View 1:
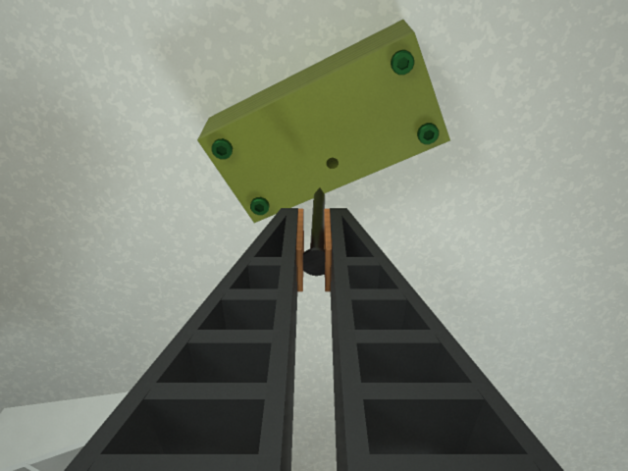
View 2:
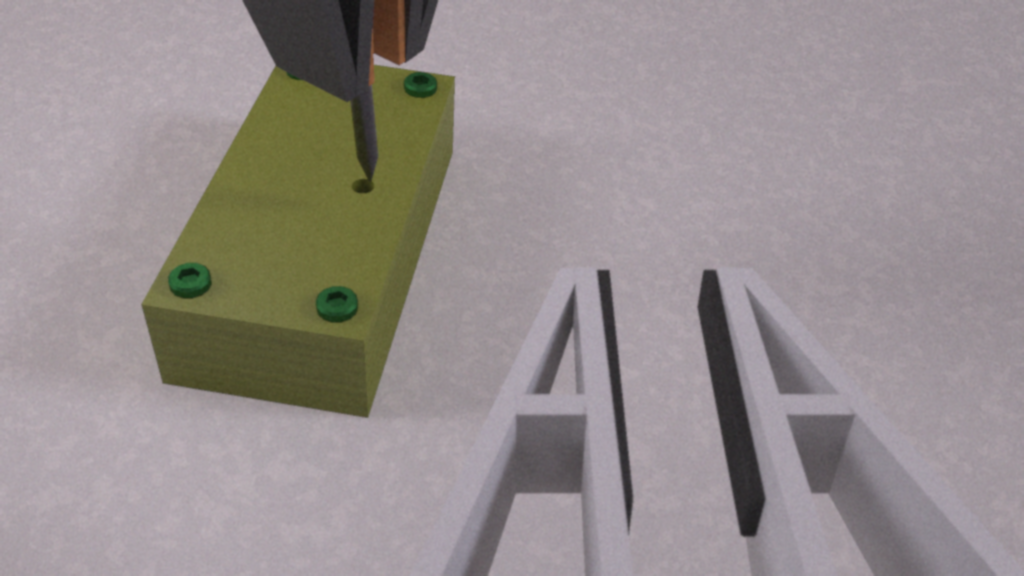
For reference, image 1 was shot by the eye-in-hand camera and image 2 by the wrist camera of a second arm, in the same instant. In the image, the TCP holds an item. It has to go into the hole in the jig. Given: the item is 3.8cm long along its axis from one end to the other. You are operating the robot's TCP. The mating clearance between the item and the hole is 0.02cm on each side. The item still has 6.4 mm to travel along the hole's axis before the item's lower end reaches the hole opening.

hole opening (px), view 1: [332, 163]
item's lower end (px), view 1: [319, 188]
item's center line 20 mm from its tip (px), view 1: [318, 222]
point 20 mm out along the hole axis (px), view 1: [334, 196]
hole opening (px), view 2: [363, 186]
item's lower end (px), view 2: [370, 181]
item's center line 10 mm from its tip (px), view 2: [364, 131]
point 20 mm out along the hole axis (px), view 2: [358, 86]
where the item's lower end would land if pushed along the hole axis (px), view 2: [371, 211]
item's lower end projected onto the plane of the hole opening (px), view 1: [319, 178]
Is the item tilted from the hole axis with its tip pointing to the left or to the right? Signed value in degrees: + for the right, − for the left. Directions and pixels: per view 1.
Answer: 2
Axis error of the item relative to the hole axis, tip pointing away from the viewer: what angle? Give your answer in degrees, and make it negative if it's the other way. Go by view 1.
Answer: 2
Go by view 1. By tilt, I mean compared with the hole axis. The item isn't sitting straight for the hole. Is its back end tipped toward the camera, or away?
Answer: Toward
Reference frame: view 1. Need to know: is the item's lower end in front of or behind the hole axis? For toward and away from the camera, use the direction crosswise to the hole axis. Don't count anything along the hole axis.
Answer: behind
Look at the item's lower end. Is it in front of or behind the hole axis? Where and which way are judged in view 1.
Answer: behind
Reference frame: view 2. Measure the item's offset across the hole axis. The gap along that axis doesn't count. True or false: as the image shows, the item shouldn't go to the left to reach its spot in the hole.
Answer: False
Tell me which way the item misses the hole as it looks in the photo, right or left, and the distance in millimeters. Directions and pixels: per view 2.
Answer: Right, 1.2 millimeters
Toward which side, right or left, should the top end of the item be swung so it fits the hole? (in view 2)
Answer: right
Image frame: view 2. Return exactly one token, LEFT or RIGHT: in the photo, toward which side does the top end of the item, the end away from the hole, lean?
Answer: LEFT
